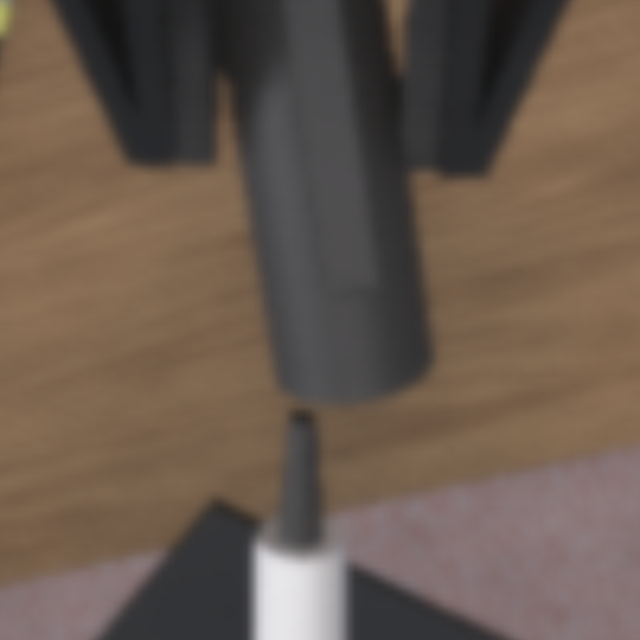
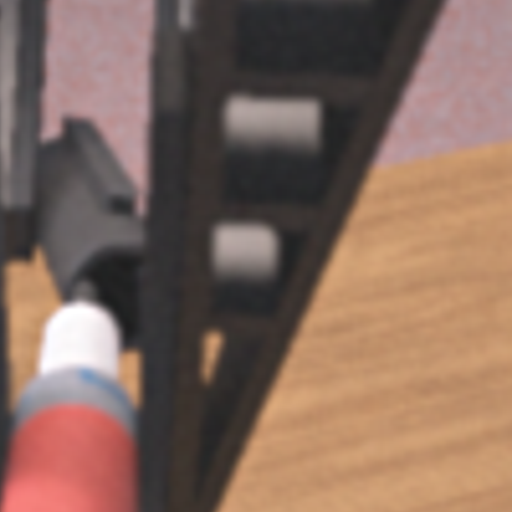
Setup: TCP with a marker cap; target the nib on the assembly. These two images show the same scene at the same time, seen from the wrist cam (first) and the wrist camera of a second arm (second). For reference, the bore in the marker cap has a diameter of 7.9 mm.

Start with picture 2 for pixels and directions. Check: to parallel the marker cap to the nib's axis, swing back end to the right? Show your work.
Leading end at [123, 298]
30 mm back along its center line: [78, 212]
If it were straight, that would be at [126, 179]
The difference has a component of 46.8 px to the left
At about 9.92 px/mm, that's 46.8 / 9.92 = 4.7 mm
Its back end leans asin(4.7 / 30) = 9° that way, so its leading end points to the right
Answer: Yes

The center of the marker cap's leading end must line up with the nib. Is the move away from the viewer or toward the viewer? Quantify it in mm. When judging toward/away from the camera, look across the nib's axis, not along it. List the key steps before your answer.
Picture 2: leading end at [123, 298], nib at [84, 293]
Picture 1: leading end at [355, 371], nib at [302, 416]
Let g be the gap along the axis, d the offset away from picture 2's camera, and s the offset to the right in picture 2
s ≈ 3.4 mm
In picture 2 it looks -0.1 mm out along the axis: 0.38 g - 0.92 d + 0.02 s = -0.1
In picture 1 it looks 3.0 mm out along the axis: 0.84 g + 0.54 d = 3.0
Solving: g = 2.7 mm, d = 1.3 mm
Answer: Toward, 1.3 mm

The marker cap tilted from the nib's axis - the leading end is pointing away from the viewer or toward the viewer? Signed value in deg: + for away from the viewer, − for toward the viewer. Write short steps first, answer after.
Leading end at [123, 298]
30 mm back along its center line: [78, 212]
If it were straight, that would be at [126, 179]
The difference has a component of 33.7 px away from the viewer
At about 9.73 px/mm, that's 33.7 / 9.73 = 3.5 mm
Its back end leans asin(3.5 / 30) = 7° that way, so its leading end points toward the viewer
Answer: -7

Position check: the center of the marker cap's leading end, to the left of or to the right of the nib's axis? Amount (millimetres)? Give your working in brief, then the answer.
Leading end at [123, 298], nib at [84, 293]
Gap along the axis ≈ 2.6 mm
Pushed straight on, it lands at [123, 310]
Its miss has a component of 39.1 px to the right
Scale that way ≈ 11.57 px/mm
Offset = 39.1 / 11.57 = 3.4 mm
Answer: Right, 3.4 mm
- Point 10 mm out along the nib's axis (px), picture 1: [304, 281]
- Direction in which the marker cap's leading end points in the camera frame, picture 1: [0.13, 0.87, 0.48]
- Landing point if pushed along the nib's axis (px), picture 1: [354, 406]
